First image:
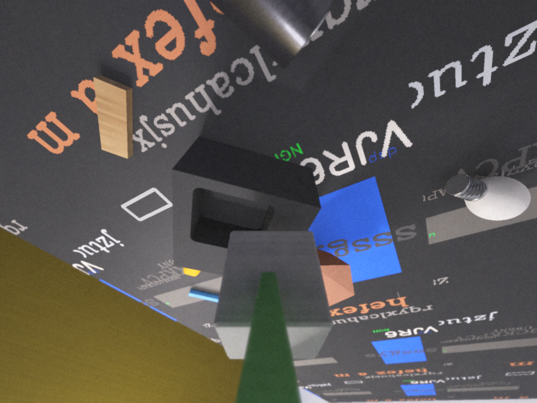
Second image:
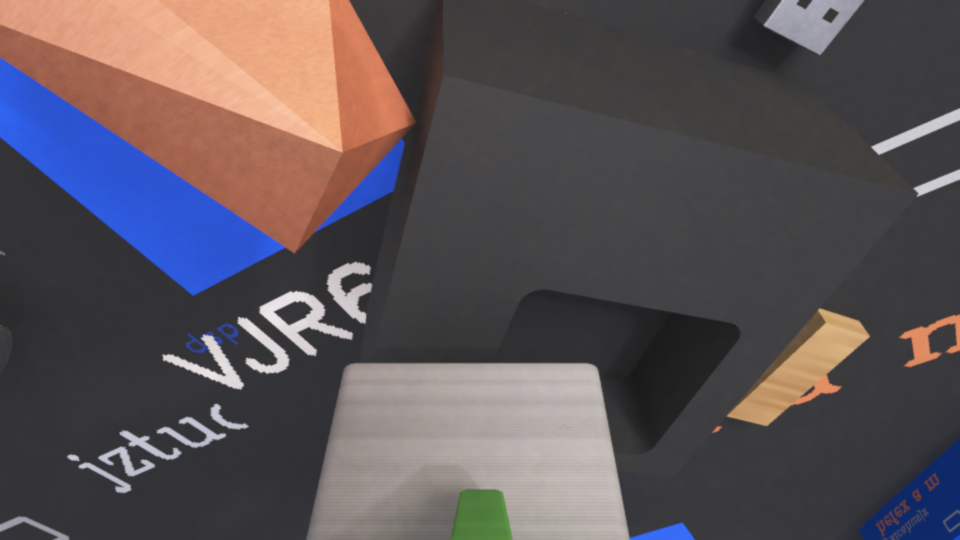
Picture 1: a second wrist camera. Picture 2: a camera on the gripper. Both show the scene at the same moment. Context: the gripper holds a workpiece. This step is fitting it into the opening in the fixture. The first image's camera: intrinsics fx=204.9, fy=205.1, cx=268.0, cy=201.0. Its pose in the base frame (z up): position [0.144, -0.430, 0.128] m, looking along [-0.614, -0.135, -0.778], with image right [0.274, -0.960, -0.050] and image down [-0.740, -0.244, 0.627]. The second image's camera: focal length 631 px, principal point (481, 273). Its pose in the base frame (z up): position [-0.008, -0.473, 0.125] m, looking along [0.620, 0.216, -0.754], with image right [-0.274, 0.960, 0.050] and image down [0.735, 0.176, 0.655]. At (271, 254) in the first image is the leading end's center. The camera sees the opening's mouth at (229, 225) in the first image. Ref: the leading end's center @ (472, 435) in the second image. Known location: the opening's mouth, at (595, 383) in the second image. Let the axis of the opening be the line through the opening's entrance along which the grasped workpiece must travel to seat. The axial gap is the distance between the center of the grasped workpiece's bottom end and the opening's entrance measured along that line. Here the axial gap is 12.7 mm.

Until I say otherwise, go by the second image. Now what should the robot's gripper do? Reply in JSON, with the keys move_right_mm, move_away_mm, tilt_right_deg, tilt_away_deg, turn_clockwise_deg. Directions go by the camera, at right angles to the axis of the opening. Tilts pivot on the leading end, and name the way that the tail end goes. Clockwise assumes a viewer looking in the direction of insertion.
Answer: {"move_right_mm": 20.6, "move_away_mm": 8.0, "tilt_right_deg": 3, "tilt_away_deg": 1, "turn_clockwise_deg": 16}
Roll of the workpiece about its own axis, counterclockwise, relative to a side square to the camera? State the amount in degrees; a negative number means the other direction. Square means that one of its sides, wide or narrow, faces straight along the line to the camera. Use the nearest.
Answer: 1
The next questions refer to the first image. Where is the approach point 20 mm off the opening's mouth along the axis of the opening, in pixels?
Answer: (220, 259)
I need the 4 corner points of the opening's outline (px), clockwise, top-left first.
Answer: (193, 185), (276, 206), (256, 254), (189, 240)
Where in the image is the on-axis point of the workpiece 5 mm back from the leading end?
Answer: (271, 263)
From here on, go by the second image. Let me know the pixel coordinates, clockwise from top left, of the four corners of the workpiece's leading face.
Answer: (350, 363), (591, 363), (569, 493), (376, 493)
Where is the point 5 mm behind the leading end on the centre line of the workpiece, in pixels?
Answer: (471, 464)
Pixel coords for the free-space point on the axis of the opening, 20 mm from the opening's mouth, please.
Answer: (620, 490)
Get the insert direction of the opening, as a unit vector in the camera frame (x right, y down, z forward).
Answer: [-0.05, -0.65, 0.75]
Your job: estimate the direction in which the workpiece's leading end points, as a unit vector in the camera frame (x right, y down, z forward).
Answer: [0.00, -0.64, 0.77]
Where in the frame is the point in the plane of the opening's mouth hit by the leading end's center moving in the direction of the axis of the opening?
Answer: (469, 369)
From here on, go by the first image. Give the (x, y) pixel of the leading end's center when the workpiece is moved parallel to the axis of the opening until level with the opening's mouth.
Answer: (272, 233)
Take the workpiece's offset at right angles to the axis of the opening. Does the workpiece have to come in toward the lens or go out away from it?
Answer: in
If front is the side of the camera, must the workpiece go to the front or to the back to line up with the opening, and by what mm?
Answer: To the front, 1 mm.
